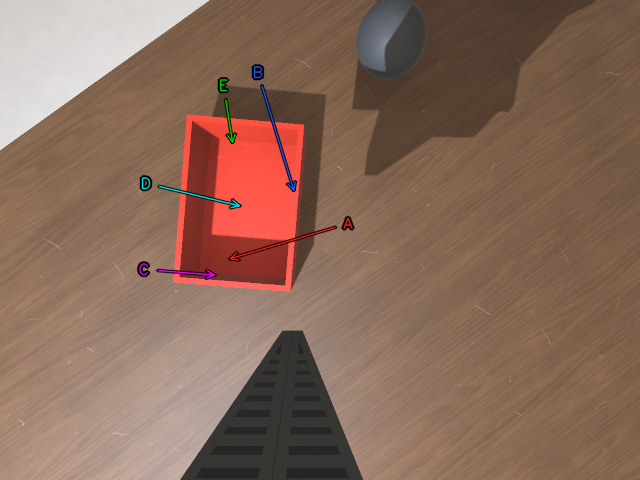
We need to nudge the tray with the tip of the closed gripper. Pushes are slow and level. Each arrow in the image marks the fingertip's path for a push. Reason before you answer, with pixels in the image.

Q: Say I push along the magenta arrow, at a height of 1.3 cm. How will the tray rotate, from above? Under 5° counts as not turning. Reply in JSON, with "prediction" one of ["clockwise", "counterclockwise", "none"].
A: Center of mass: (246, 207)
Path: (157, 270) to (214, 275)
Looking along the push, its line passes 5.5 cm right of the center of mass.
Pushing on the right turns it counterclockwise.
Answer: {"prediction": "counterclockwise"}
